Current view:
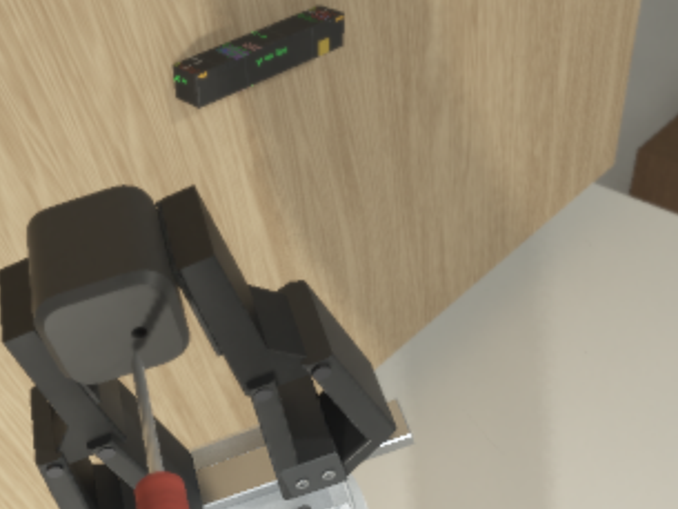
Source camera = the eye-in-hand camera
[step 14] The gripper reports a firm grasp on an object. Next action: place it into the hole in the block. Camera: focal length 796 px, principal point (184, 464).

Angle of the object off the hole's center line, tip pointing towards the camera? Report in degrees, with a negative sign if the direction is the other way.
-6
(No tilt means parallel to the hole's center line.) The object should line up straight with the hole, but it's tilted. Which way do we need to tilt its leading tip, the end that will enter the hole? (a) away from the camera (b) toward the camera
b
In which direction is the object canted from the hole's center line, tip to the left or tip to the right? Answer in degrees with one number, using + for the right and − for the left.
0
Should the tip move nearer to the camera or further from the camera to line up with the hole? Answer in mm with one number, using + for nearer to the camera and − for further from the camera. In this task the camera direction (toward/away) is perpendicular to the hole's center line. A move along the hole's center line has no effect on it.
5
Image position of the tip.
(134, 352)
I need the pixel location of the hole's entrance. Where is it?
(139, 333)
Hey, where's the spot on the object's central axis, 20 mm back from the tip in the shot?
(147, 419)
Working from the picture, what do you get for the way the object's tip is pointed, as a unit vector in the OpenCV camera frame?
[-0.16, -0.74, 0.65]
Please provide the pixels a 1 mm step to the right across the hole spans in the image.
4.9
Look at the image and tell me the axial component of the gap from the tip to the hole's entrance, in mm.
0 mm
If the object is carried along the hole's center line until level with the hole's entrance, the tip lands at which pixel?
(134, 351)
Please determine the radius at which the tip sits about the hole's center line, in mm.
5 mm
